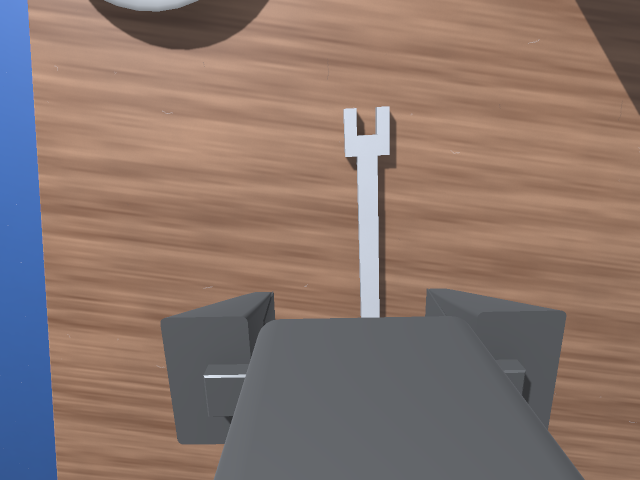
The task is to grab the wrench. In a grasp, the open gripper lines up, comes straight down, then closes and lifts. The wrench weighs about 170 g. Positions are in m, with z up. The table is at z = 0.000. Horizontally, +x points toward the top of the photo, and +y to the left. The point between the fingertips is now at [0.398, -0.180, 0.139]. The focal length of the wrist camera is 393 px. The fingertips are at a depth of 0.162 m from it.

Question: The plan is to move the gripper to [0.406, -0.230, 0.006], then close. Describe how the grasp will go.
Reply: A finger hits the wrench on the way in.

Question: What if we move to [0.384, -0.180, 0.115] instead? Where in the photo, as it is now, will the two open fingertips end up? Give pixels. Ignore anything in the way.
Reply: [281, 313] and [410, 310]

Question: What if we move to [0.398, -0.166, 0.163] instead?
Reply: [227, 337] and [403, 334]

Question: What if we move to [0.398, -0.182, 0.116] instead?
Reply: [285, 286] and [418, 284]

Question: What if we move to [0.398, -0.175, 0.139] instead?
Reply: [263, 308] and [414, 305]

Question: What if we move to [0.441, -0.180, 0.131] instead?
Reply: [273, 201] and [428, 198]

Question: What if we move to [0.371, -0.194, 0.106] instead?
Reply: [311, 328] and [432, 326]

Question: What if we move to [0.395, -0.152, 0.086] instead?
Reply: [235, 270] and [349, 268]

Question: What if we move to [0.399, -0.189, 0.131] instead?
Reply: [297, 300] and [442, 297]
